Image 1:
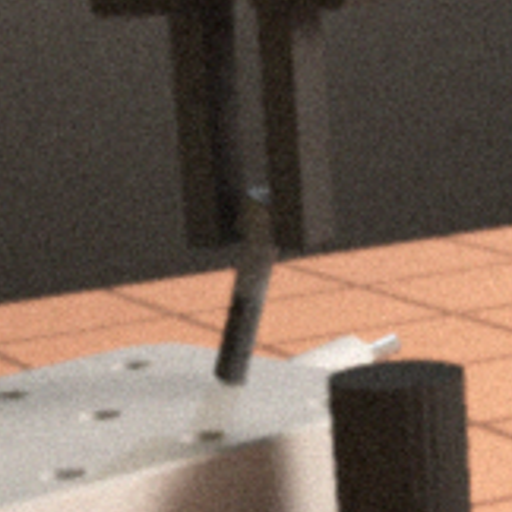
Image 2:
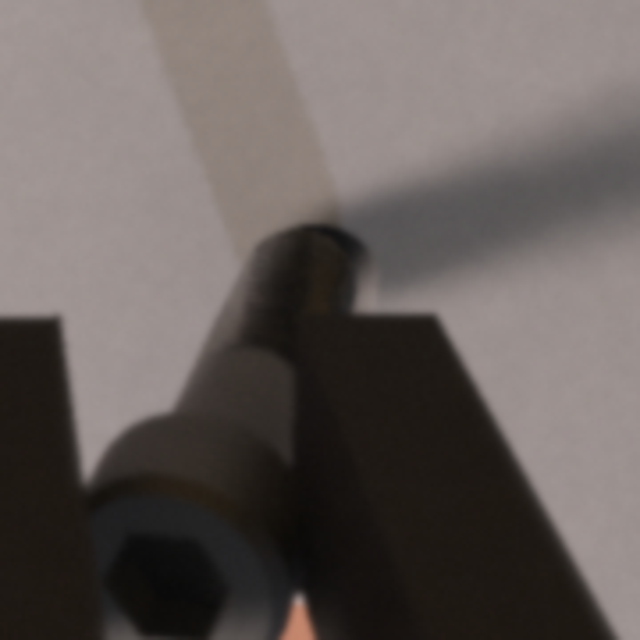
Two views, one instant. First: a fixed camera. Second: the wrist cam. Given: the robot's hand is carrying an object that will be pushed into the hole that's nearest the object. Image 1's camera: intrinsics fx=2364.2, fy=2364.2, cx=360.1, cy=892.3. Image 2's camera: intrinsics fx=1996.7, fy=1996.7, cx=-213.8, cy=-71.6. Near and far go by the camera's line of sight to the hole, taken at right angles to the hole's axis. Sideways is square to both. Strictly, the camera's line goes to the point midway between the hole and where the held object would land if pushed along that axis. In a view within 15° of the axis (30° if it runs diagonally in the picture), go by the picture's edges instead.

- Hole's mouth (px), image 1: [227, 383]
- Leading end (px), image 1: [229, 377]
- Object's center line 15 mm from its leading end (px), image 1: [249, 291]
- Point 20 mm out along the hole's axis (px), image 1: [216, 261]
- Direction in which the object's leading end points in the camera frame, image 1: [-0.25, 0.83, 0.50]
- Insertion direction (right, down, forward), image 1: [0.07, 0.91, 0.41]
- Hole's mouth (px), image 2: [313, 284]
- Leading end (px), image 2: [301, 279]
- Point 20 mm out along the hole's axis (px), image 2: [396, 464]
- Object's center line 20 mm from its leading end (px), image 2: [224, 458]
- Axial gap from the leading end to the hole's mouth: 1.0 mm
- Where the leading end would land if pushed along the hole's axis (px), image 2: [297, 271]
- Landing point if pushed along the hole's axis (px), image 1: [229, 384]

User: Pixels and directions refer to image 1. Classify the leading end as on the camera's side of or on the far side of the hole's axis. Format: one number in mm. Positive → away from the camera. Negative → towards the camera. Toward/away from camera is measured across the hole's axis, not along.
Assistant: -1.0

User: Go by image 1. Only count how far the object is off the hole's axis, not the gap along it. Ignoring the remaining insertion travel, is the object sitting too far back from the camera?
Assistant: No.

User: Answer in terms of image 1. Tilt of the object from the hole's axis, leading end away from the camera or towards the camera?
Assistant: Away

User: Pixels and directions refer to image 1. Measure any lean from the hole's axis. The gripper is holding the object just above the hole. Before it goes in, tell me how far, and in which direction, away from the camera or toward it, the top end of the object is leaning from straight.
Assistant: 8 degrees, toward the camera

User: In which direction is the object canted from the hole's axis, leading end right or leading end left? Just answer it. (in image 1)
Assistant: Left

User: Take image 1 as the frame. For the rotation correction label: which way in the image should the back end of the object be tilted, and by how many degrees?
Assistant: Left, 18°
